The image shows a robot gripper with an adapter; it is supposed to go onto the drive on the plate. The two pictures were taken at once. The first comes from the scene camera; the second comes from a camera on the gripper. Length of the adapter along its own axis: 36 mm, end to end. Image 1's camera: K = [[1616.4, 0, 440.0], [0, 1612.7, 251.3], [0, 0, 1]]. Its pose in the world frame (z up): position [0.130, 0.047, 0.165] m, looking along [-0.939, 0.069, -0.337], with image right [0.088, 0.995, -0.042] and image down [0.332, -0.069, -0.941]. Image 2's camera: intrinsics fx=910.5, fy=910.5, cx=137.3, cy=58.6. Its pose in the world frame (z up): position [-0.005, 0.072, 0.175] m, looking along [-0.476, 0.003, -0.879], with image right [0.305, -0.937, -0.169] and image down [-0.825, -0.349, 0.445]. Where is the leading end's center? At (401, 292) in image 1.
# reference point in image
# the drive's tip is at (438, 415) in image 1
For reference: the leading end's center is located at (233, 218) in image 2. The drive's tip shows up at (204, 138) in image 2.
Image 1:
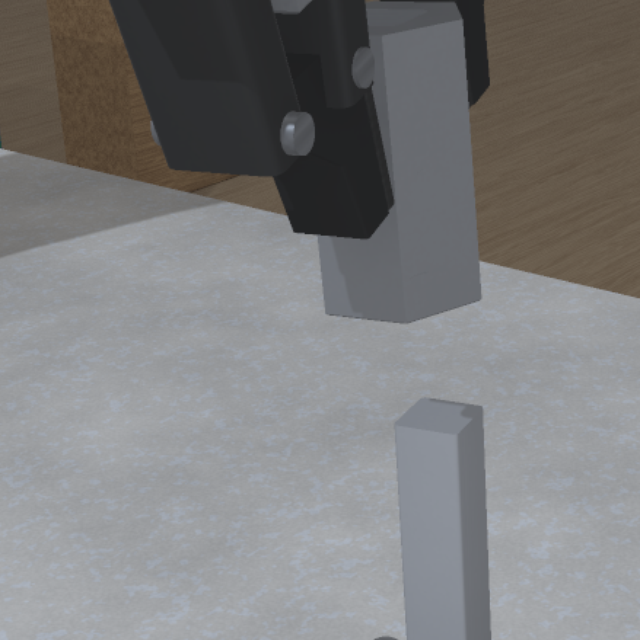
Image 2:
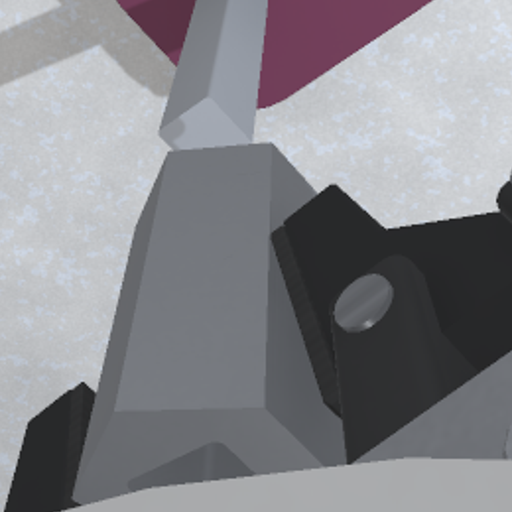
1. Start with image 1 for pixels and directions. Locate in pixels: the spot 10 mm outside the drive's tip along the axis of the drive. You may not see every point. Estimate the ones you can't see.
(435, 348)

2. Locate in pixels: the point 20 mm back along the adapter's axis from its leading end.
(389, 145)

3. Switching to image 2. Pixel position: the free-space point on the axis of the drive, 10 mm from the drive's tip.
(196, 180)

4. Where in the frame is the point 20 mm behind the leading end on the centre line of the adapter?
(222, 347)

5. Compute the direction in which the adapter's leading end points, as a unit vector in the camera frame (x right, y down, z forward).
[0.14, -0.46, 0.87]

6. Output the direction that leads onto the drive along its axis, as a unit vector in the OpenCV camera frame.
[0.17, -0.45, 0.88]

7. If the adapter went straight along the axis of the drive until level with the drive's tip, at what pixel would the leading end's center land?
(244, 129)

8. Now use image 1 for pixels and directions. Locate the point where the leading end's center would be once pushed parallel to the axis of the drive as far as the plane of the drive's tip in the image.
(408, 428)

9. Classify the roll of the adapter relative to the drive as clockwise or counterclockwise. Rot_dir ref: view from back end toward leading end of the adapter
clockwise

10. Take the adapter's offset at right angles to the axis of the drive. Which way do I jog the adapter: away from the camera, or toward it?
away

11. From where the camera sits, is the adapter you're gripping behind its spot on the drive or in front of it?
In front

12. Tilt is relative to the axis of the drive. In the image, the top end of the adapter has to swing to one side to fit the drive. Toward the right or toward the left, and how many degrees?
Toward the right, 2°

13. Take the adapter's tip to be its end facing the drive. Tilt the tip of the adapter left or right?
Left

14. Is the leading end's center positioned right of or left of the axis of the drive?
left

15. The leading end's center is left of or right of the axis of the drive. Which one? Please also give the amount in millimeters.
4.2 mm left
